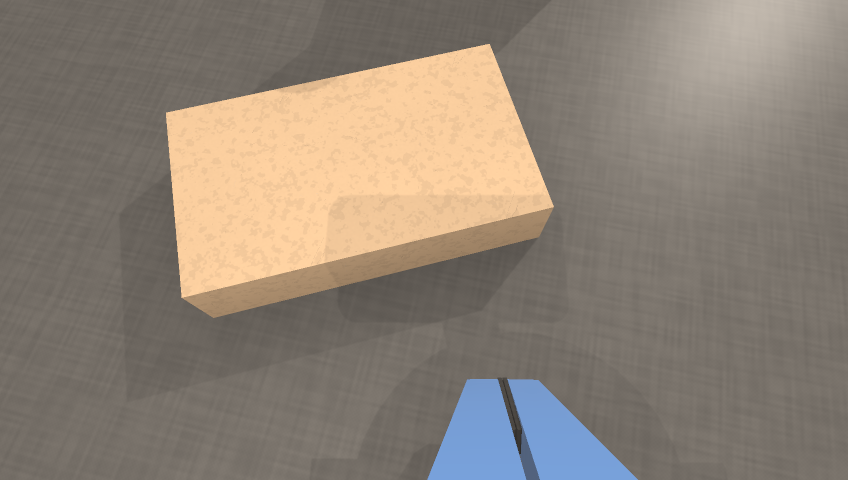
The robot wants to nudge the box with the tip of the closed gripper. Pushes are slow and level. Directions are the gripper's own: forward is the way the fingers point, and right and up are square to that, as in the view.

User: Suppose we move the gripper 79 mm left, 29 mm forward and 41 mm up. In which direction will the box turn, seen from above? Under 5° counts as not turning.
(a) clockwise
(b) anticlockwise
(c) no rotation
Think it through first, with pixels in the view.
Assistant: The push goes from (501, 388) to (215, 204).
In the view, it goes mostly left.
The center of mass is at (356, 176).
The push's line passes below the center of mass.
Pushing left, below the center of mass, turns it clockwise.
Answer: a

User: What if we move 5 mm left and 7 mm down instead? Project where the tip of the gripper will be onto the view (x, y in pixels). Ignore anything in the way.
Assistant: (481, 414)

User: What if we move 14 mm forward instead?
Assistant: (494, 363)

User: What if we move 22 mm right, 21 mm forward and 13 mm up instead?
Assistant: (570, 309)

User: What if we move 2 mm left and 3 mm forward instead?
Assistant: (493, 383)
